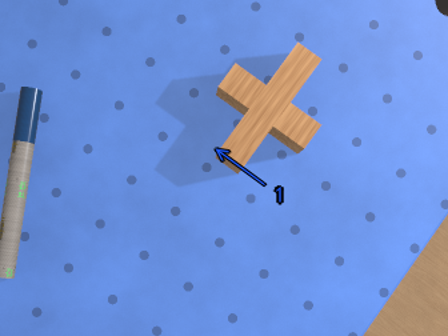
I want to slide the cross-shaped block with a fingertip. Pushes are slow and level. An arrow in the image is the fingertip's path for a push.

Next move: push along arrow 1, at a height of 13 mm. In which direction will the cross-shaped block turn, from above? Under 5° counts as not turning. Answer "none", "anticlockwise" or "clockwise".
clockwise
